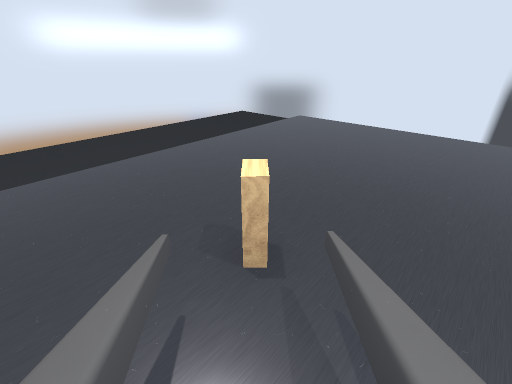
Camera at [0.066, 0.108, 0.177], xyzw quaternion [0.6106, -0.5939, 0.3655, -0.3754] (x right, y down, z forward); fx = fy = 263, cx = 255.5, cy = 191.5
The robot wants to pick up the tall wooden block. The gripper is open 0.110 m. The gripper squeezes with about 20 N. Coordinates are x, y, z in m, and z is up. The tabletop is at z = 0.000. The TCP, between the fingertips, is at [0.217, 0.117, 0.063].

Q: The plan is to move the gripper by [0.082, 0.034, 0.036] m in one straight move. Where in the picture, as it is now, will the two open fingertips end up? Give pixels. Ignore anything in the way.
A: [155, 154] and [275, 152]

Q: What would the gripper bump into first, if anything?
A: Nothing

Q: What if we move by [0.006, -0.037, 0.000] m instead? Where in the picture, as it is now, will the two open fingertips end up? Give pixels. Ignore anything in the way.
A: [224, 237] and [375, 233]

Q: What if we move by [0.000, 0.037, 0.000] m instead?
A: [118, 240] and [273, 237]

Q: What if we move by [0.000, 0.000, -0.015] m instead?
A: [172, 258] and [322, 255]

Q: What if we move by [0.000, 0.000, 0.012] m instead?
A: [167, 227] and [327, 224]

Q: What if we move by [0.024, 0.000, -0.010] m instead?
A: [181, 232] and [317, 229]

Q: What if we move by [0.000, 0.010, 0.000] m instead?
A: [155, 241] and [310, 237]

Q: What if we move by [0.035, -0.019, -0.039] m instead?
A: [210, 252] and [333, 249]

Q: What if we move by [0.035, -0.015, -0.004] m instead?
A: [202, 219] and [334, 217]
